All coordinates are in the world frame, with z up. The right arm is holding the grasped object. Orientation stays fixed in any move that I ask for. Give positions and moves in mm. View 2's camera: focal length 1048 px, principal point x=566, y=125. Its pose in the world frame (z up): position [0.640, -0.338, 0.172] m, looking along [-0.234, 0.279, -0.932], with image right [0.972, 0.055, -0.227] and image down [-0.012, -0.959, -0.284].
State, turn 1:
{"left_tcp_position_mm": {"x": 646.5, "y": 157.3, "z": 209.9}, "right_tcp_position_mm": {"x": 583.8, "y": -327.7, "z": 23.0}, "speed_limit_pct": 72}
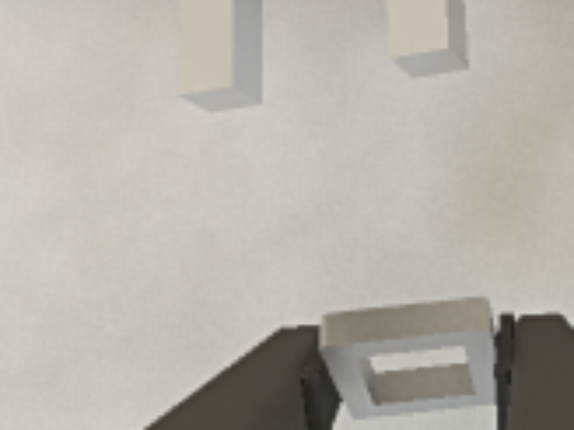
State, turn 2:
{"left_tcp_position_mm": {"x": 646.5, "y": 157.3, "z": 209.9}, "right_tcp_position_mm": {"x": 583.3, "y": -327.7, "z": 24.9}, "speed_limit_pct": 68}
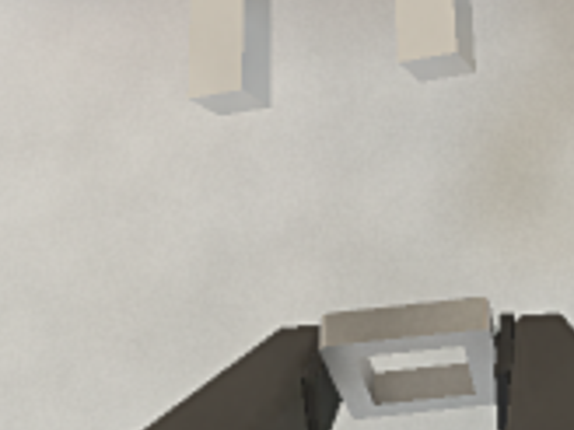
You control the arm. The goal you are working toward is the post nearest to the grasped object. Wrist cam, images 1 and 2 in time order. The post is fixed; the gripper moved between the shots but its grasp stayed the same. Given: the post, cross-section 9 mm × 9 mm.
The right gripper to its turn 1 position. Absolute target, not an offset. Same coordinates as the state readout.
{"x": 583.8, "y": -327.7, "z": 23.0}

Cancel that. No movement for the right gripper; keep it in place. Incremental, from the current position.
{"x": 0.0, "y": 0.0, "z": 0.0}
